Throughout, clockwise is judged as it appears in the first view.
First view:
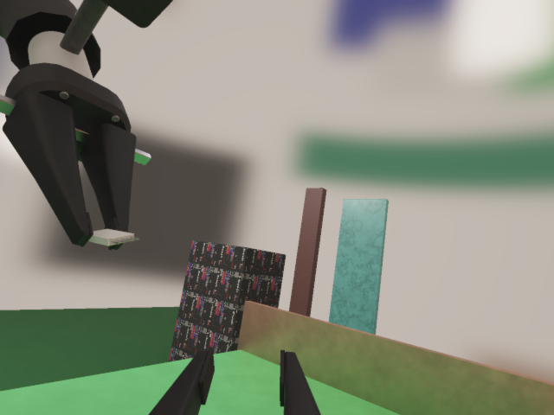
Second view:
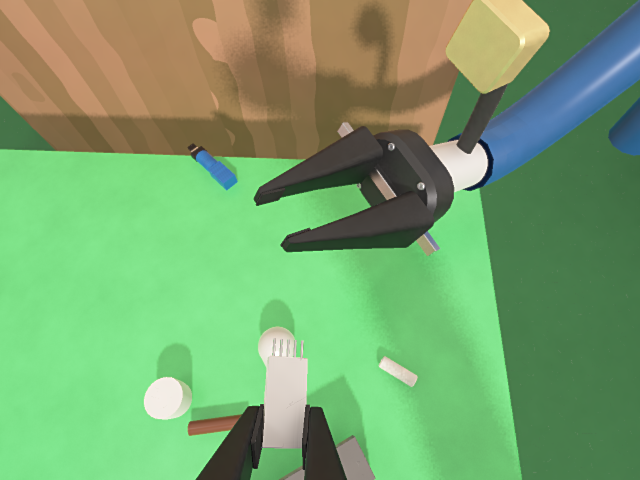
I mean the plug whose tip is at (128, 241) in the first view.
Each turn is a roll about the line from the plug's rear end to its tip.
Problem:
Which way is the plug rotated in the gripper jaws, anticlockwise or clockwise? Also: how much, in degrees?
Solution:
anticlockwise, 19.6°
